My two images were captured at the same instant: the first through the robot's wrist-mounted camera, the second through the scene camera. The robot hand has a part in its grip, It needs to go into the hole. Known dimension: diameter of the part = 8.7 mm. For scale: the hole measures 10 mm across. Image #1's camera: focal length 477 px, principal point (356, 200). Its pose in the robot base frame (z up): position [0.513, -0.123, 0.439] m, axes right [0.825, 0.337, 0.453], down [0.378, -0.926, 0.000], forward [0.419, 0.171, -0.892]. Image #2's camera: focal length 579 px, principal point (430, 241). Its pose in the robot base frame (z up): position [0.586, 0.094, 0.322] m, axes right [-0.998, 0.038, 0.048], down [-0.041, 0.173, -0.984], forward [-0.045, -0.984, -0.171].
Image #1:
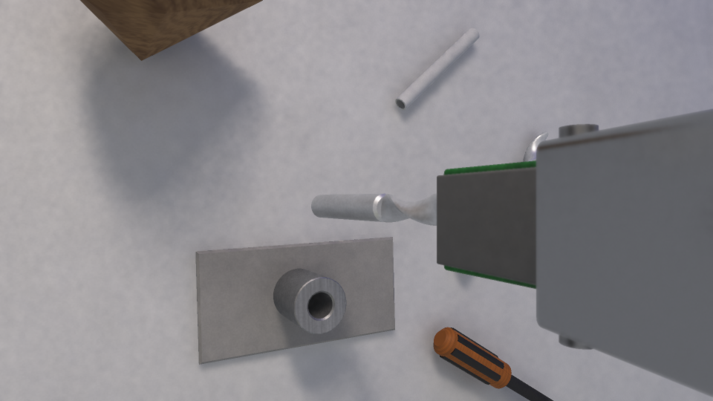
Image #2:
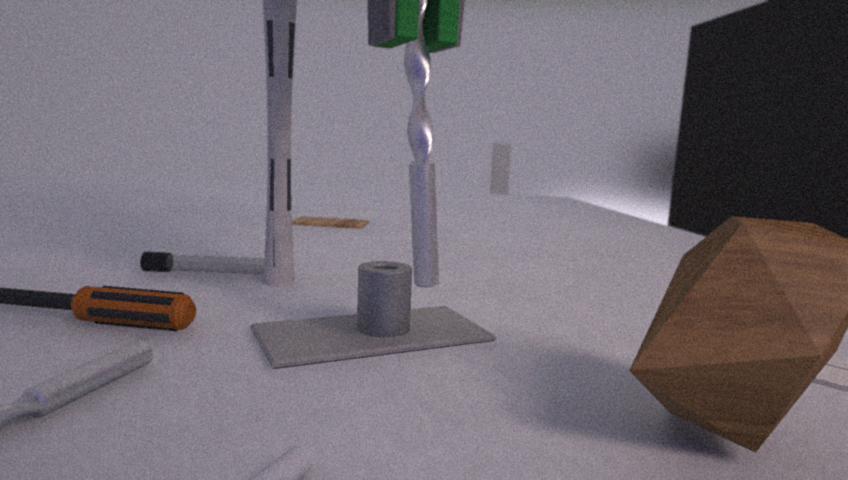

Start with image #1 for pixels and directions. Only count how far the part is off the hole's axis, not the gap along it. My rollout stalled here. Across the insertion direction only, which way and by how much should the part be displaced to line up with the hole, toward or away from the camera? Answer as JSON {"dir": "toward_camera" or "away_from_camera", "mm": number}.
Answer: {"dir": "away_from_camera", "mm": 12.0}

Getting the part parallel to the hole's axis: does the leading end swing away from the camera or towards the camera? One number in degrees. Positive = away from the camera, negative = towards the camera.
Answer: +5

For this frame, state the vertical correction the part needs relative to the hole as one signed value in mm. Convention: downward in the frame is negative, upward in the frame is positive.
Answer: -36.0 mm

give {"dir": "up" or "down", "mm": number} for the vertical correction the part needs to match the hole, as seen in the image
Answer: {"dir": "down", "mm": 36.0}

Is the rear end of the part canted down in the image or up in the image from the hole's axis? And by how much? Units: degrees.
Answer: 1° up

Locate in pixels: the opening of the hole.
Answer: (321, 305)

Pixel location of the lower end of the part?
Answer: (320, 206)

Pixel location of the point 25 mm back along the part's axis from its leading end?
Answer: (355, 207)

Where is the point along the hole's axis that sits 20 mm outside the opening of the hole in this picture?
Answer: (343, 317)

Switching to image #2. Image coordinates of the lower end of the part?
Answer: (426, 284)

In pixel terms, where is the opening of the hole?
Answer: (385, 266)

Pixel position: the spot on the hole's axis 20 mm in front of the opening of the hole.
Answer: (387, 217)

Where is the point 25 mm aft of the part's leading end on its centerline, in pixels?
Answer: (423, 212)

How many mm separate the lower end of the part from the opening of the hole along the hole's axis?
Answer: 1.9 mm

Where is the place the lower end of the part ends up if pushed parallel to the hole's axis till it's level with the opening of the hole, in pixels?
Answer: (426, 290)

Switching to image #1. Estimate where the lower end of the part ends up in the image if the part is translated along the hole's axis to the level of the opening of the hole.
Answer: (318, 206)

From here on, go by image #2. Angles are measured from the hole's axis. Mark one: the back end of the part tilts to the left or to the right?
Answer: left

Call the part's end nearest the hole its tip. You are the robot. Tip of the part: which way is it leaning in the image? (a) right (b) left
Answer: a
